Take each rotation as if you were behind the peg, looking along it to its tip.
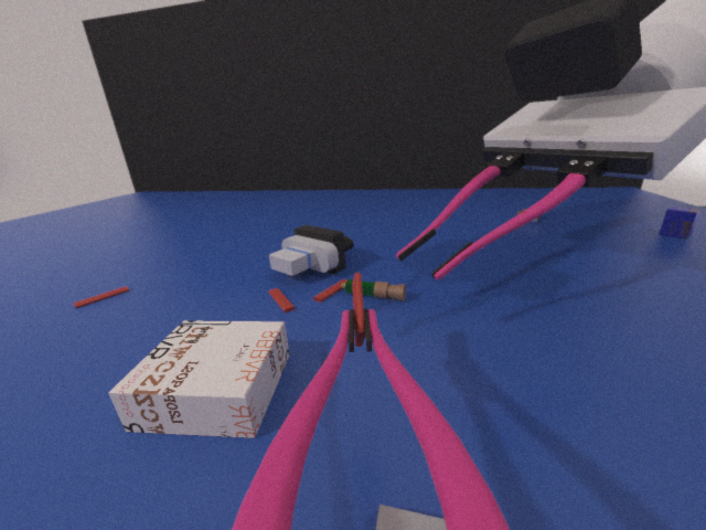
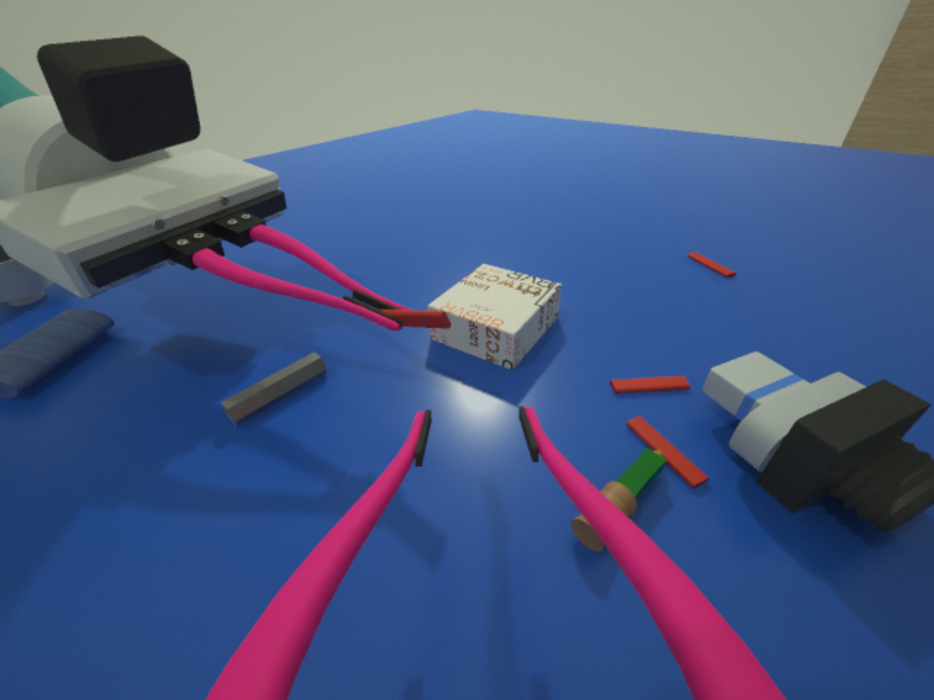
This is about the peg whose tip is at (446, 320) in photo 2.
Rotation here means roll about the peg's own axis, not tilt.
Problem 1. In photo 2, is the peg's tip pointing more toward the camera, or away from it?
toward
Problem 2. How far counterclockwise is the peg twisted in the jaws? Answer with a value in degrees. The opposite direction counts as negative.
-13
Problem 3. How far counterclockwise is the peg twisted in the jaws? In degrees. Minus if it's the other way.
-13
